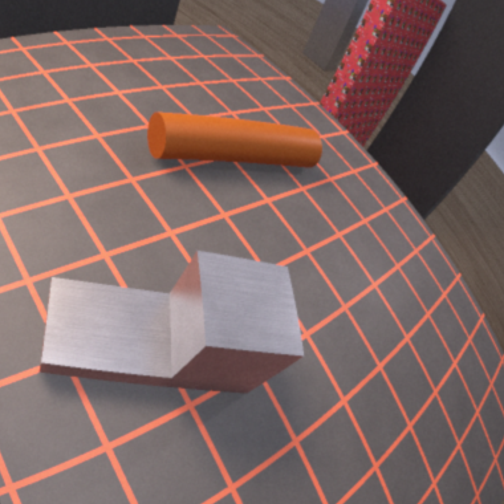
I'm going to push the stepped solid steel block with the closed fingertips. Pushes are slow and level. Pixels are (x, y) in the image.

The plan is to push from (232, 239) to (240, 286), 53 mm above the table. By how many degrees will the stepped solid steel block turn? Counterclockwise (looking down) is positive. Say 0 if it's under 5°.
-15
